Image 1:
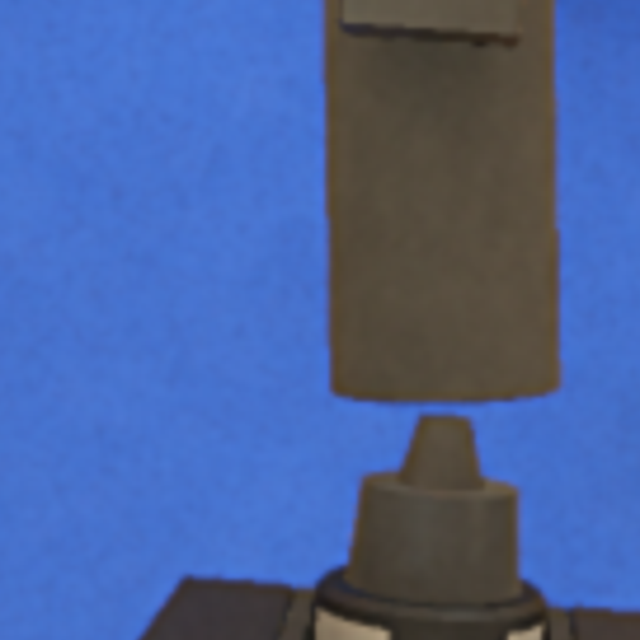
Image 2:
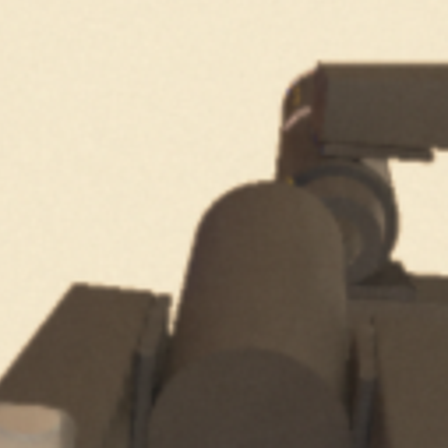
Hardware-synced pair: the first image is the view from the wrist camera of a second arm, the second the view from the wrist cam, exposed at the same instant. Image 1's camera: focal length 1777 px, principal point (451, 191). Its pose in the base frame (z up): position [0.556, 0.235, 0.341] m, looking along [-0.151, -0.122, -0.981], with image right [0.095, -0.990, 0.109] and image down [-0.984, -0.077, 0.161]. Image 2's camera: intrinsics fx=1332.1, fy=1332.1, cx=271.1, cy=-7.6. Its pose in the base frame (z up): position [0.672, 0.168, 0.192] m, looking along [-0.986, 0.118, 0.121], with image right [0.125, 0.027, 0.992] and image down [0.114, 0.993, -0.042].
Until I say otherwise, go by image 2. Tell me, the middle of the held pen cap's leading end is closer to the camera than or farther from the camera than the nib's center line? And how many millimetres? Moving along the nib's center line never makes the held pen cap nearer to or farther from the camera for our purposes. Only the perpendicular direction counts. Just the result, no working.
closer, 0.5 mm
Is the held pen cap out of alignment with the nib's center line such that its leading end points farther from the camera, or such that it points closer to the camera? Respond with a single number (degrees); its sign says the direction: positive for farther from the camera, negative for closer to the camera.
-5.4
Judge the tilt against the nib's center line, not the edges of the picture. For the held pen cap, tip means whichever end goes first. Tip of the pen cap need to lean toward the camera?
No
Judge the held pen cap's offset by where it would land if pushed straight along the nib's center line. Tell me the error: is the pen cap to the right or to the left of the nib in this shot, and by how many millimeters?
To the left, 8.2 millimeters
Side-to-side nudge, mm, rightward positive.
8.2 mm
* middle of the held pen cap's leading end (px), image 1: (445, 391)
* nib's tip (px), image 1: (445, 416)
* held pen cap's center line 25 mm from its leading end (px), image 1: (439, 68)
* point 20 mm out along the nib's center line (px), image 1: (466, 143)
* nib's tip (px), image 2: (336, 254)
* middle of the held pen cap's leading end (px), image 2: (267, 251)
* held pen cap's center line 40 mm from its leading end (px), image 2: (250, 431)
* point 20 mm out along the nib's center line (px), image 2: (340, 314)
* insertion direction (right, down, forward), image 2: [0.03, -0.12, 0.99]
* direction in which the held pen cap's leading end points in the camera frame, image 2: [0.04, -0.21, 0.98]
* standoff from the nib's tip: 1.0 mm
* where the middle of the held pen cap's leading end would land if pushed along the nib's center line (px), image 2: (267, 248)
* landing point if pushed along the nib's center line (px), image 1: (444, 403)
